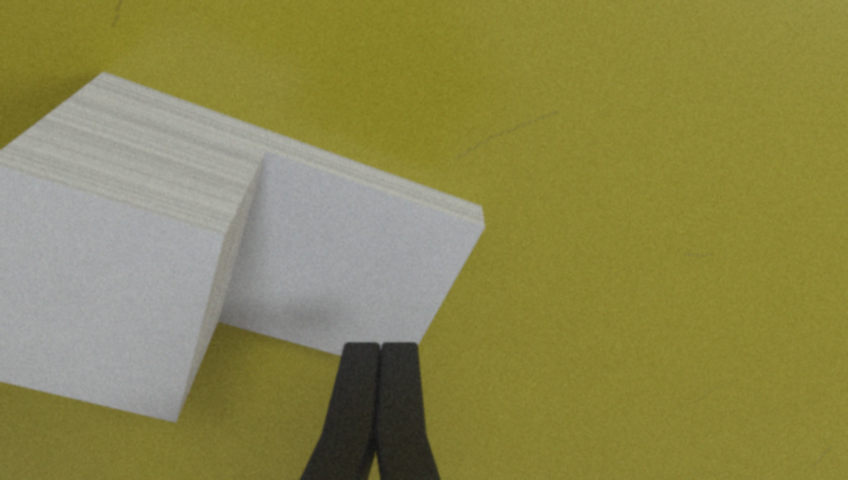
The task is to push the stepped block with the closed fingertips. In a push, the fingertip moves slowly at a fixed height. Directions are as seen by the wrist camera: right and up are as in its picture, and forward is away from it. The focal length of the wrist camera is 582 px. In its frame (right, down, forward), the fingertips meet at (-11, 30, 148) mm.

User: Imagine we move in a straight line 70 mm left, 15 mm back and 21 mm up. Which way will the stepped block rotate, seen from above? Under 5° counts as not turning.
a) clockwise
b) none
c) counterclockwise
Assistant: a

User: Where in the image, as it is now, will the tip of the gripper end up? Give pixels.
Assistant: (69, 277)

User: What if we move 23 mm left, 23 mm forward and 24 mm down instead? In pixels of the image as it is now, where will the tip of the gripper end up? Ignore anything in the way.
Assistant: (309, 424)

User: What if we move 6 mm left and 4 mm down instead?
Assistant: (359, 371)

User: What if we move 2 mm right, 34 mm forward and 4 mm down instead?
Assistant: (396, 347)

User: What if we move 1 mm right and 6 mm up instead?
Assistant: (384, 332)

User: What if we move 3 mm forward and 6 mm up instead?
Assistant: (382, 329)

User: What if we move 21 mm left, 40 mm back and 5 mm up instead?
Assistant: (253, 373)

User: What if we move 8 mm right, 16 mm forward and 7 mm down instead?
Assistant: (412, 368)
